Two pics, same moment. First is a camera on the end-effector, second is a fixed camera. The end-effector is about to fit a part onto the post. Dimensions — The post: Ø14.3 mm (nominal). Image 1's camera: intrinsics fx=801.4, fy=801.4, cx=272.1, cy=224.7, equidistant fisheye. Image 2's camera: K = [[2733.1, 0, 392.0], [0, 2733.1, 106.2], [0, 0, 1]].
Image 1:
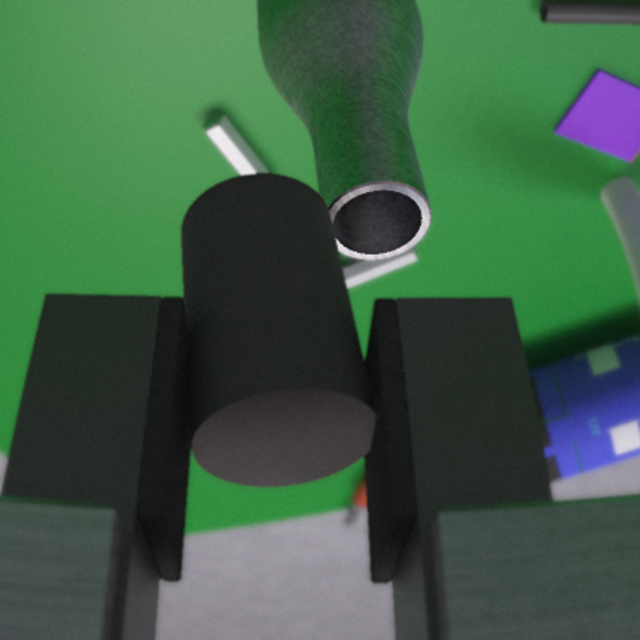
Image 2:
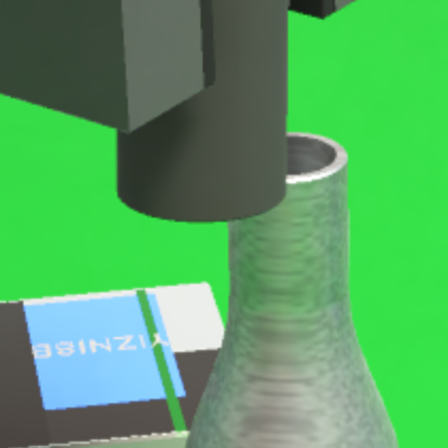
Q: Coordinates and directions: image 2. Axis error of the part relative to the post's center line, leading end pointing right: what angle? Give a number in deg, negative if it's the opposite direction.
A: -1
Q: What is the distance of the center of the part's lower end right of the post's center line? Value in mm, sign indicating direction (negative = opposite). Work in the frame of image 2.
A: -9.8
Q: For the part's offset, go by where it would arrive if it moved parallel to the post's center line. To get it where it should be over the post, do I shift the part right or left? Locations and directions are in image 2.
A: right
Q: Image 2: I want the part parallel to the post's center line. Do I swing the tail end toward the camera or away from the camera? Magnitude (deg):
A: 4° toward
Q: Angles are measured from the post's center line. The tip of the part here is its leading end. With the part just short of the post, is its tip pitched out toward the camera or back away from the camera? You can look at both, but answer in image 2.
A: Out toward the camera
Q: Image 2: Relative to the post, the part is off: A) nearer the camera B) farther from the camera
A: A
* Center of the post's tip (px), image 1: (377, 223)
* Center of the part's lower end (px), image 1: (256, 229)
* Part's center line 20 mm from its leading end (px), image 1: (273, 355)
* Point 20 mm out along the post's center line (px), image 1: (400, 348)
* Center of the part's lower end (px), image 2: (201, 193)
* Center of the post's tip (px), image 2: (286, 155)
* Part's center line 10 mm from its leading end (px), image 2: (201, 109)
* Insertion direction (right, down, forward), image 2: [0.00, 0.92, 0.38]
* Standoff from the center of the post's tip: 0.9 mm
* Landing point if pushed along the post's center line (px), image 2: (202, 200)
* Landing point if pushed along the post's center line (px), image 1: (256, 224)
